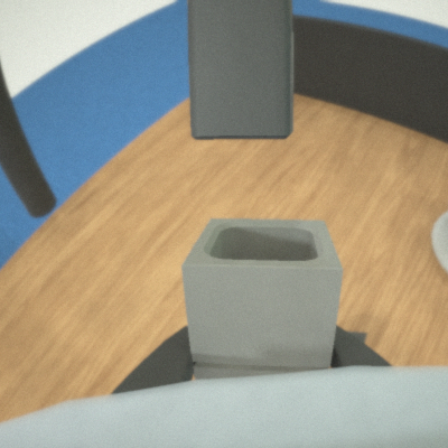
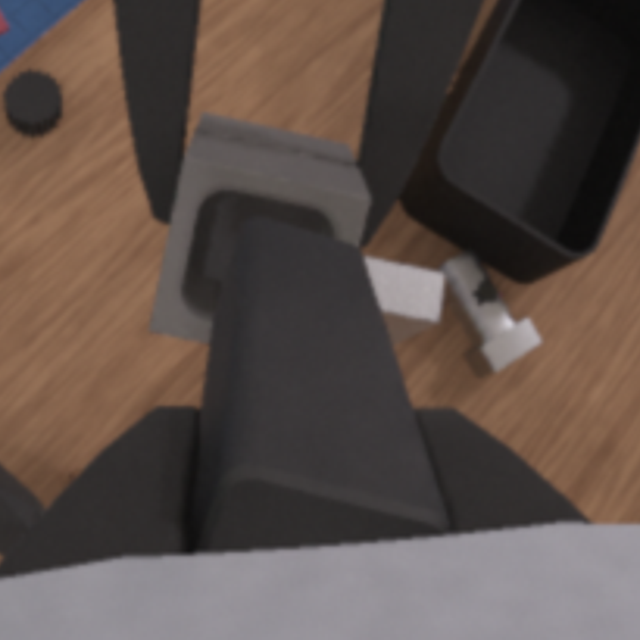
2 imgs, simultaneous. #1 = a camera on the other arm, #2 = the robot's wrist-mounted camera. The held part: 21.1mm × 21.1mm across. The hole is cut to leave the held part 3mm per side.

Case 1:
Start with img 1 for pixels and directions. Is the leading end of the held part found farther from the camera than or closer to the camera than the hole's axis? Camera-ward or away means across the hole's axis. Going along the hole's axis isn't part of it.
closer
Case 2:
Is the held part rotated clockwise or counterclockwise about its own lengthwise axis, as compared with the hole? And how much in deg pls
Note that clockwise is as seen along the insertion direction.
5° clockwise
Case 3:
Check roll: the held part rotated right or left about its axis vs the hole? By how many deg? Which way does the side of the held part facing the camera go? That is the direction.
5° left
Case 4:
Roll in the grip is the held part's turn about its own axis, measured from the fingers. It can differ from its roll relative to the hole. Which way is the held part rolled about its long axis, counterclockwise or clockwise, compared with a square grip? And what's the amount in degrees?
17° clockwise
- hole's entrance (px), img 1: (264, 238)
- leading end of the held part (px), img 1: (246, 136)
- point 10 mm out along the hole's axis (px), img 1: (265, 201)
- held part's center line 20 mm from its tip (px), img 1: (244, 51)
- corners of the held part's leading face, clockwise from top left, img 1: (192, 140), (215, 133), (290, 133), (285, 139)
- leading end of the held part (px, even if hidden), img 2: (287, 287)
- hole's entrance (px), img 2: (257, 267)
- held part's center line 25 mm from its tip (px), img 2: (291, 343)
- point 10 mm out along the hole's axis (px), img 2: (256, 283)
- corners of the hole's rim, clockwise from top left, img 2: (202, 185), (342, 216), (308, 344), (174, 316)
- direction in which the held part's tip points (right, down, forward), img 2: [0.00, -0.28, 0.96]
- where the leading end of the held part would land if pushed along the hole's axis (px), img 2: (285, 240)
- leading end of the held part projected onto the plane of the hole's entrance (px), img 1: (247, 246)
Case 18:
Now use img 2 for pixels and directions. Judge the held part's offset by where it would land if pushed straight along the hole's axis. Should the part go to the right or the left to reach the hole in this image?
The left
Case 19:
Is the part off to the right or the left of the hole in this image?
The right
